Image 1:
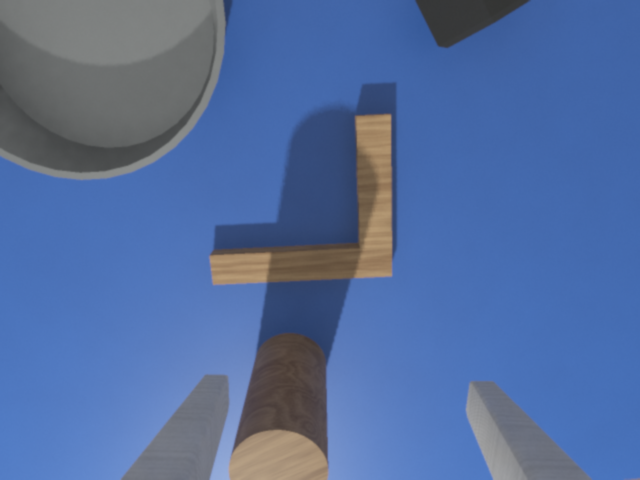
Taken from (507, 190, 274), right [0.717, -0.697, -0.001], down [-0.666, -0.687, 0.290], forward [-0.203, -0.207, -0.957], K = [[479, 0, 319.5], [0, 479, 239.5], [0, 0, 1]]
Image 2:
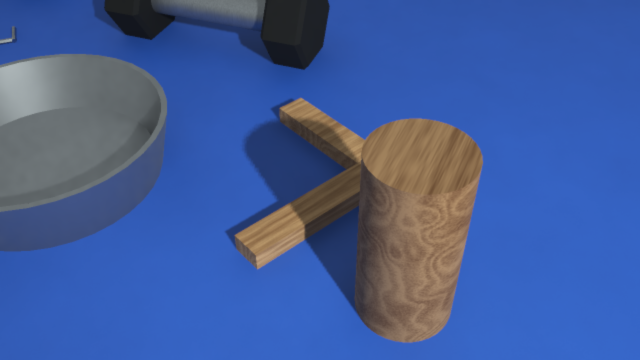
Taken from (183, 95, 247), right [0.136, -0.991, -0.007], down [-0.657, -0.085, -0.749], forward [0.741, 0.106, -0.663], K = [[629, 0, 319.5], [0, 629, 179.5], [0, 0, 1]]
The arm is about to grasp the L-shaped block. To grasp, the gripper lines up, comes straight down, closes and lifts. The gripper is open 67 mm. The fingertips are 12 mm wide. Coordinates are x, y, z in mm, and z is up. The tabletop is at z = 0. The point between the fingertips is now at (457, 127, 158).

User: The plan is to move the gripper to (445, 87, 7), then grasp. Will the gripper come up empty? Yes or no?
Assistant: Yes

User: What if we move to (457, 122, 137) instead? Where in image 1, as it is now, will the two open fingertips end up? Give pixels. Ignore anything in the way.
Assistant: (252, 362) and (458, 367)

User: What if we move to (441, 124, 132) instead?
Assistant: (217, 378) and (413, 383)

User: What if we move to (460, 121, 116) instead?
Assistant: (267, 327) and (449, 331)

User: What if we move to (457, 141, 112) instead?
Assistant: (225, 292) and (407, 297)

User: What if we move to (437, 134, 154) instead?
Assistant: (168, 407) and (395, 413)

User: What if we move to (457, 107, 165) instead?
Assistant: (279, 450) and (521, 455)

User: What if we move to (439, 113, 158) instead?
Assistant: (223, 457) and (450, 462)
